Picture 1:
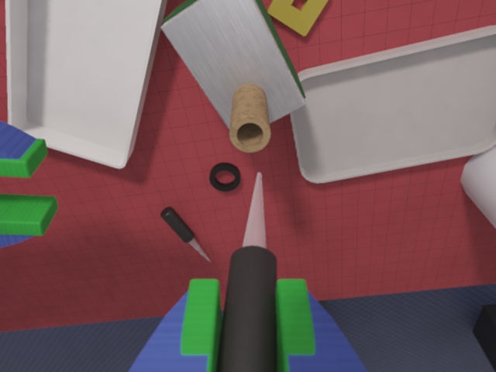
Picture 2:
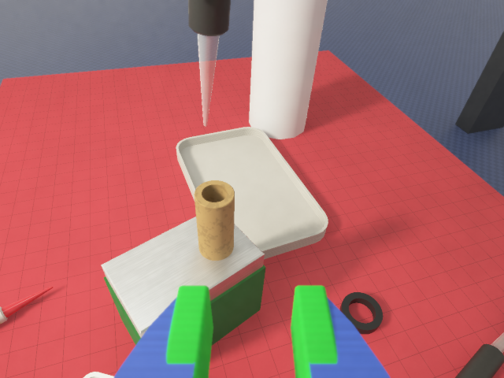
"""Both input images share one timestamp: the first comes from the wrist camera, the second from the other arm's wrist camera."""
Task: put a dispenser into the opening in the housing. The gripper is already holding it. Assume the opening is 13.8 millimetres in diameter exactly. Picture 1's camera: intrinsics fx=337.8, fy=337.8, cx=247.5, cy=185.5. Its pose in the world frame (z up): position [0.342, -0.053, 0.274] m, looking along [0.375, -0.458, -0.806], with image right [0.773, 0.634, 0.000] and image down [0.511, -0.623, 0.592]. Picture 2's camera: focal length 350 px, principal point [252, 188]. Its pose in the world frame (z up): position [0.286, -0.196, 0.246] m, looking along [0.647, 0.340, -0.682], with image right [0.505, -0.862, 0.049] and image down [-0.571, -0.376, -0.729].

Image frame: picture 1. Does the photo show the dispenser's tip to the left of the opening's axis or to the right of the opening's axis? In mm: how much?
3.8 mm right
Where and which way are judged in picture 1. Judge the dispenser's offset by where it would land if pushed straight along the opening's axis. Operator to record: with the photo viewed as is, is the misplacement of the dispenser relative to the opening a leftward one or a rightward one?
Rightward
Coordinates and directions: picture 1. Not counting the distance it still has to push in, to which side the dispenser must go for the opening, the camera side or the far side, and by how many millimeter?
To the far side, 2.9 mm.
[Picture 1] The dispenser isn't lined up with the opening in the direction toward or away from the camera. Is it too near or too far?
Too near
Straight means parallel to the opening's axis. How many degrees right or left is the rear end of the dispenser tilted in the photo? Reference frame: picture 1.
4° left.
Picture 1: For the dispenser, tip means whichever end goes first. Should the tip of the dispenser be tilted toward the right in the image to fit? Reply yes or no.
no
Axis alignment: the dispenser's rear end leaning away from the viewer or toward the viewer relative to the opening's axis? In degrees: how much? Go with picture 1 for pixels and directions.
4 degrees away
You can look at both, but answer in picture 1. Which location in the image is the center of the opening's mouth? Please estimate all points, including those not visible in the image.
[250, 135]
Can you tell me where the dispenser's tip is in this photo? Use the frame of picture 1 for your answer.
[259, 173]
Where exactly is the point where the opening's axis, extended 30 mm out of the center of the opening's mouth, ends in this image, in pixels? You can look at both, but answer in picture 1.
[250, 166]
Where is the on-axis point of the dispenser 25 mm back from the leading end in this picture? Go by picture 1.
[256, 216]
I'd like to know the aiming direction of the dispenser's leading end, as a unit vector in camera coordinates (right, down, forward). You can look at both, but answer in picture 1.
[0.07, -0.64, 0.76]
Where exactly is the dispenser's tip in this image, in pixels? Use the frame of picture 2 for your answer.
[205, 125]
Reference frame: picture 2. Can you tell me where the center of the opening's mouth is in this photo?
[214, 193]
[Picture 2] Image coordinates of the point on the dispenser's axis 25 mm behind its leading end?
[207, 75]
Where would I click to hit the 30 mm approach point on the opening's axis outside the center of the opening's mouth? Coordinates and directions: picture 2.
[213, 147]
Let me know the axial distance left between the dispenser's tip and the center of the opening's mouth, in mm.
40.4
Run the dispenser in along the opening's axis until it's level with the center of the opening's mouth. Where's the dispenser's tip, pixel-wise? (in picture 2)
[208, 188]
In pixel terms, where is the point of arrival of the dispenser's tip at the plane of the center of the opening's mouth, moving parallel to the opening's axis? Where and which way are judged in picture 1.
[257, 129]
